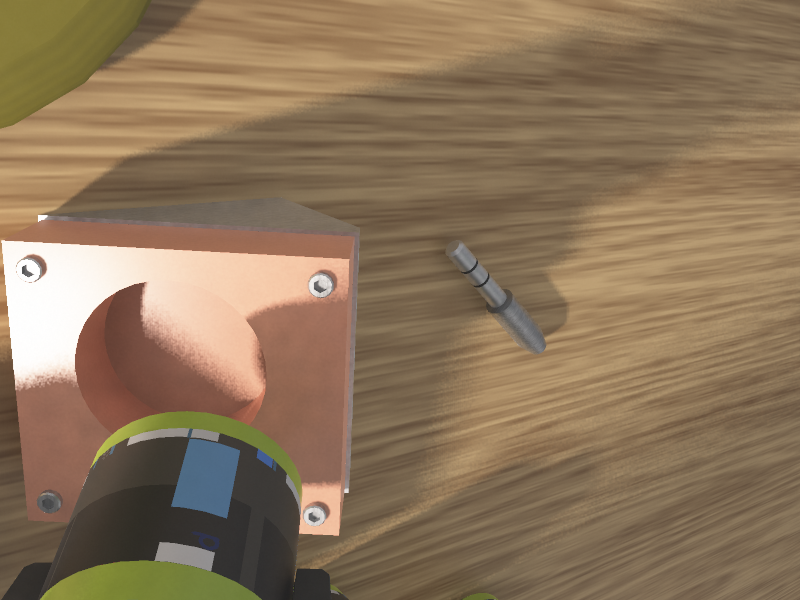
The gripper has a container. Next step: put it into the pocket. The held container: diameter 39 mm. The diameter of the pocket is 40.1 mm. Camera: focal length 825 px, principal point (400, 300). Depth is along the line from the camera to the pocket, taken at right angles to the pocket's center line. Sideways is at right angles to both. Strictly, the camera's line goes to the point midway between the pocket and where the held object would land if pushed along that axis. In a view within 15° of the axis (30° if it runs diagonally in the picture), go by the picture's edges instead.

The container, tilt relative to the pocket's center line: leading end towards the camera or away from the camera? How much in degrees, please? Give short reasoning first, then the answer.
If it were straight, the container would be seen about 33° from end-on
It's seen about 47° from end-on
Its back end leans 47 - 33 = 14° away from the camera, so its leading end points towards the camera
So: Towards, 14°
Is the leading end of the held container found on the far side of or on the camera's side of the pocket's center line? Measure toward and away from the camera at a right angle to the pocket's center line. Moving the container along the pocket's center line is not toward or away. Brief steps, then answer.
Leading end at (199, 482), pocket at (170, 371)
Gap along the axis ≈ 22.2 mm
Pushed straight in, it lands at (223, 429)
Its miss has a component of 26.9 px away from the camera
Scale that way ≈ 4.27 px/mm
Offset = 26.9 / 4.27 = 6.3 mm
So: Far side
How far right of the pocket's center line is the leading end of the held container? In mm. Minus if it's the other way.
15.5
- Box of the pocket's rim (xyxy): [75, 280, 265, 456]
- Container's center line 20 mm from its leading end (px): (178, 569)
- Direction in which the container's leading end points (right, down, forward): [-0.02, -0.55, 0.83]
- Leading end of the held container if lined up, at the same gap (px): (138, 418)
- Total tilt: 16°
